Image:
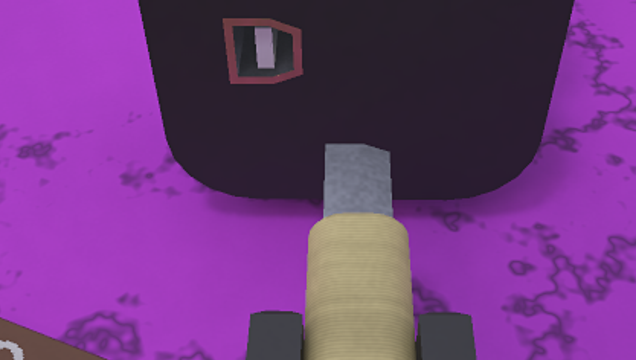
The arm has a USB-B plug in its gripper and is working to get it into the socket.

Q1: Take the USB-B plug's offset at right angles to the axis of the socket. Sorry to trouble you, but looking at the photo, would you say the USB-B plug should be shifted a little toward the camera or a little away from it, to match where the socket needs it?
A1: toward
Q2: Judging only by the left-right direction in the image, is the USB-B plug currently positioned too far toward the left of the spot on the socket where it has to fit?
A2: No
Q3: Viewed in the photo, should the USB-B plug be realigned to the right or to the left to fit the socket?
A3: Left
